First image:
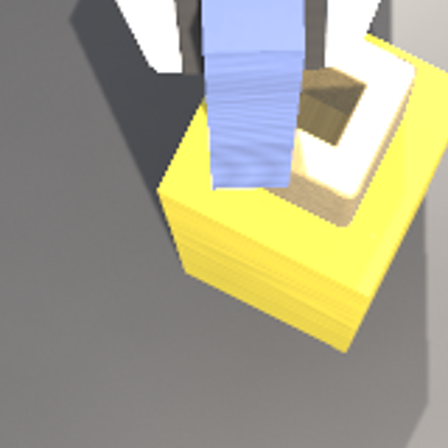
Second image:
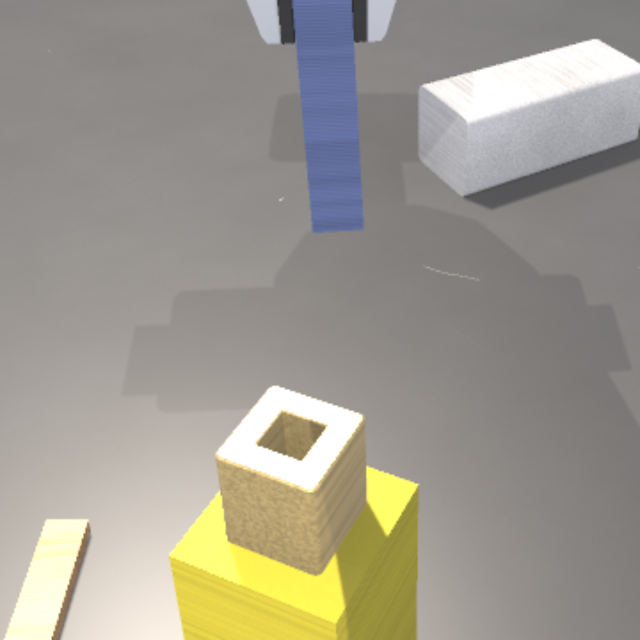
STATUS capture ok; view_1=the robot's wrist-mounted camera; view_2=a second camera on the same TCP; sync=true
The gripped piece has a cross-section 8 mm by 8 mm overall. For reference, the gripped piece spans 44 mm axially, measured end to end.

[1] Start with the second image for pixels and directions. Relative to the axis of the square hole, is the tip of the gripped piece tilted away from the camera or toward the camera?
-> Away
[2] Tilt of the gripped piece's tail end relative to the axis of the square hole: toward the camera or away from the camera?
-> Toward
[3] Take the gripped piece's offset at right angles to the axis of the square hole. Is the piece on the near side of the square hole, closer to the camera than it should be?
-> No
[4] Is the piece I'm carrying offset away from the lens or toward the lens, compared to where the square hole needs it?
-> It's offset away from the lens.
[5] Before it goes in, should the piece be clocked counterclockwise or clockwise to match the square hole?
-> clockwise
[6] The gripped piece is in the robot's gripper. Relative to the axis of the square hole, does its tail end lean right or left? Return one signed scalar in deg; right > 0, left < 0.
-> -1
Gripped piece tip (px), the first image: (248, 150)
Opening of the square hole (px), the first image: (320, 99)
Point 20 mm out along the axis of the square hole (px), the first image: (324, 55)
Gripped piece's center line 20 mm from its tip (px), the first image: (249, 92)
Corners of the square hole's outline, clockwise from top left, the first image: (304, 53), (366, 84), (335, 146), (273, 115)
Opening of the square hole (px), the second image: (291, 434)
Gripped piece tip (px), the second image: (337, 216)
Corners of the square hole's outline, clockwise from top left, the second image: (282, 410), (326, 425), (301, 460), (255, 443)
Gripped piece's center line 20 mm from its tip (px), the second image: (330, 109)
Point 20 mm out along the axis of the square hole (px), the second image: (284, 343)
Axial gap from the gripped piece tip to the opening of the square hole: 34.4 mm
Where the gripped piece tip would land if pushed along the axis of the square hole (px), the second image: (344, 376)
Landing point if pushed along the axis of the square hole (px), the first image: (252, 212)
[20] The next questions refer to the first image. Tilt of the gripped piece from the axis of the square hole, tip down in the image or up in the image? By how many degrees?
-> Down, 3°
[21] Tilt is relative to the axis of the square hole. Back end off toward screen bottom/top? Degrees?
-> Toward screen top, 3°
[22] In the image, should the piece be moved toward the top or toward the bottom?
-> Top
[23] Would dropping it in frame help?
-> No
